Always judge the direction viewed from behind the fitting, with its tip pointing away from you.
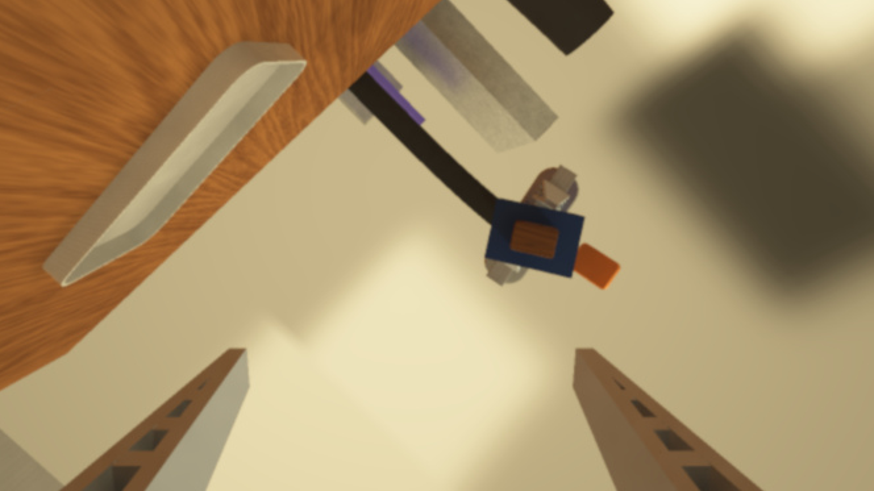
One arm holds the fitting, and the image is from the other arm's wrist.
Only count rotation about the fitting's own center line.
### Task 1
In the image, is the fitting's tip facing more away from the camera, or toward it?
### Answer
toward
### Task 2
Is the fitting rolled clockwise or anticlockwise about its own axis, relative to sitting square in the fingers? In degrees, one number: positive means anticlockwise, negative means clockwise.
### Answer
-21
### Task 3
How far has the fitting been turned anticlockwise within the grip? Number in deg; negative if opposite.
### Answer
-21
